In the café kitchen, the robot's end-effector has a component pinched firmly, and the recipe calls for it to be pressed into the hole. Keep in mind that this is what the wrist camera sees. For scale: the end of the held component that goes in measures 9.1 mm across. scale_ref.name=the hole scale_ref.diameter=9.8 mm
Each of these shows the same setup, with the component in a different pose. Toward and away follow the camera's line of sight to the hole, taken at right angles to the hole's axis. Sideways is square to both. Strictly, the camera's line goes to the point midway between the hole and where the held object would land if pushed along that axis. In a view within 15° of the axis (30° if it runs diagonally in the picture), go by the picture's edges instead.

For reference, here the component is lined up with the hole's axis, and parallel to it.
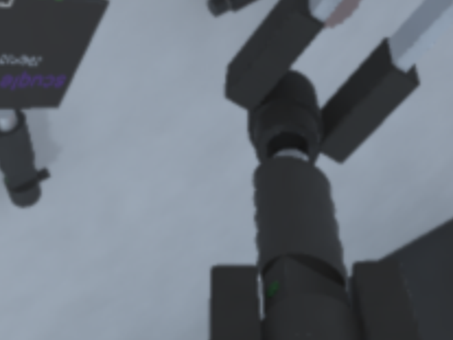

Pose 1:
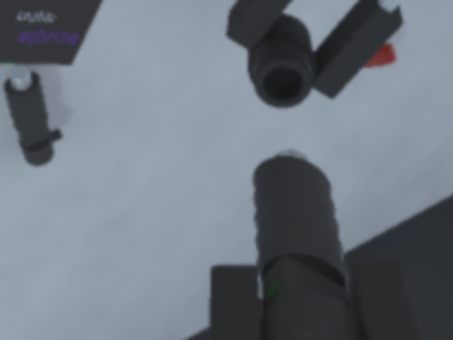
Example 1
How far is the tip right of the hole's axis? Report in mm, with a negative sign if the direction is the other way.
-0.5
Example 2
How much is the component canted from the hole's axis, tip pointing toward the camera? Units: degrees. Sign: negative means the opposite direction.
-1
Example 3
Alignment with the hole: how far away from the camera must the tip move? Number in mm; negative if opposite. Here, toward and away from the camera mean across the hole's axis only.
-3.9
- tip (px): (289, 166)
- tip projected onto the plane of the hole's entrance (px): (282, 97)

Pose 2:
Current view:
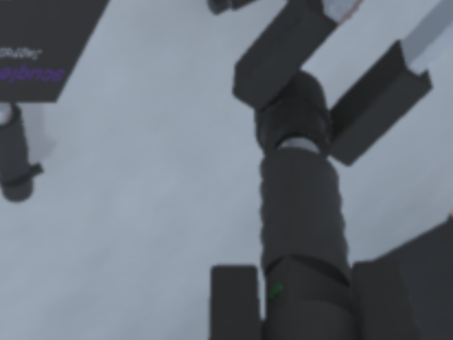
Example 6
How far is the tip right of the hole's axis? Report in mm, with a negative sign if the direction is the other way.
0.3
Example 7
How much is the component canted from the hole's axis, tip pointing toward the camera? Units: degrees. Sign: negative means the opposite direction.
5
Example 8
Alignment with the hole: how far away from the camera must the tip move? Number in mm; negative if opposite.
1.7
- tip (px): (297, 153)
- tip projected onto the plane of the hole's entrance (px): (296, 145)

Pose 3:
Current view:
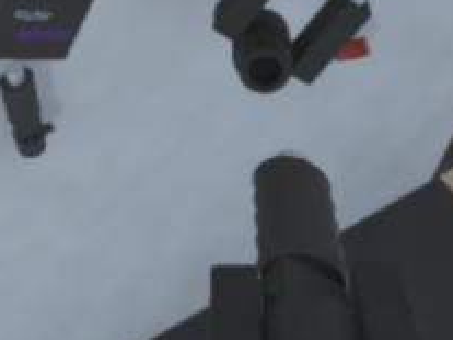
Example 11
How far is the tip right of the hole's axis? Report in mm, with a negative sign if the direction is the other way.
2.7
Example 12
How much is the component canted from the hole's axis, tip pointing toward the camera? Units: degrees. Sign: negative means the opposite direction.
-1
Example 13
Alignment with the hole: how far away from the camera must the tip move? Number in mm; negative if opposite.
3.4
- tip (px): (289, 166)
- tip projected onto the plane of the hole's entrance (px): (273, 59)

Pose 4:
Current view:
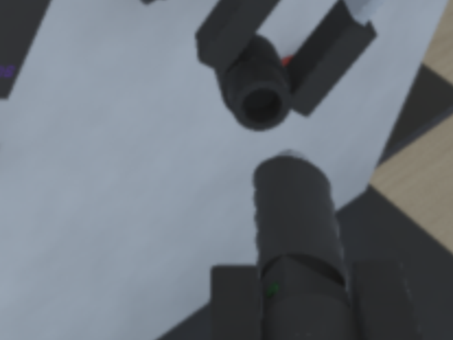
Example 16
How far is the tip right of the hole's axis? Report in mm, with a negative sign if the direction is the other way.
0.9
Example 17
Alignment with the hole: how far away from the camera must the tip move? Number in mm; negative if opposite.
-3.8
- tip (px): (289, 166)
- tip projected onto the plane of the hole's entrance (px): (270, 117)

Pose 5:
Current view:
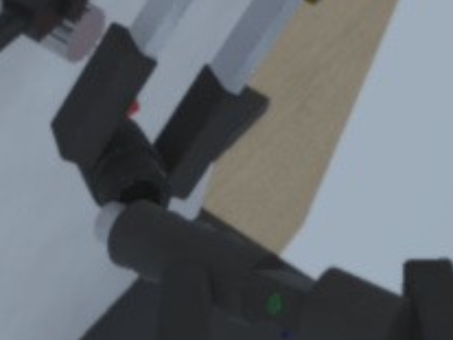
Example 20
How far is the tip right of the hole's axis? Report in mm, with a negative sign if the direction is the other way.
-8.1
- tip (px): (107, 222)
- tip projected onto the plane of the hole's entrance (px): (102, 212)

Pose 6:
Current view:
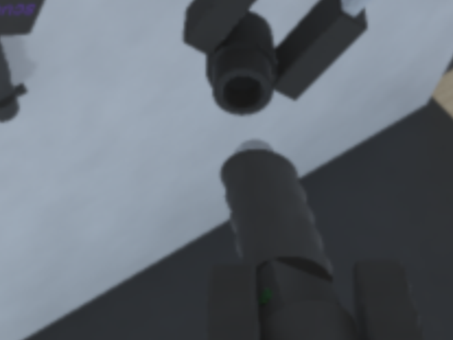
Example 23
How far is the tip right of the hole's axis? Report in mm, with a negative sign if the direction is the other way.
1.3
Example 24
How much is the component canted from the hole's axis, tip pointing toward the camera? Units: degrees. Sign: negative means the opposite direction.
-3
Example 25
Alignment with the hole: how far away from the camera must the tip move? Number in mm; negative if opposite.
-1.0
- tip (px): (253, 155)
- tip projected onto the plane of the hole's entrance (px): (248, 95)

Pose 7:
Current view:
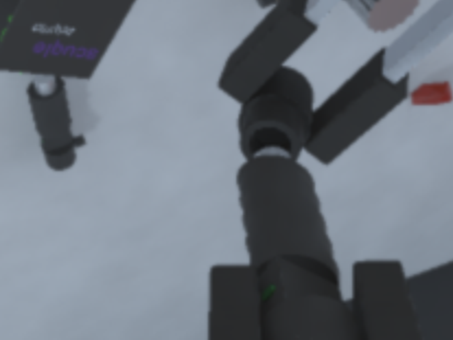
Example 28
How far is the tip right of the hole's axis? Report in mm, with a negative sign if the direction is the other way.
1.0
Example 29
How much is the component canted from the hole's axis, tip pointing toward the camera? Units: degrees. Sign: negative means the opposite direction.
-1
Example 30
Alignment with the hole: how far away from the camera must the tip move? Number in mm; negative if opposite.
2.8
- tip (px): (271, 163)
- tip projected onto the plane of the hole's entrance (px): (276, 136)
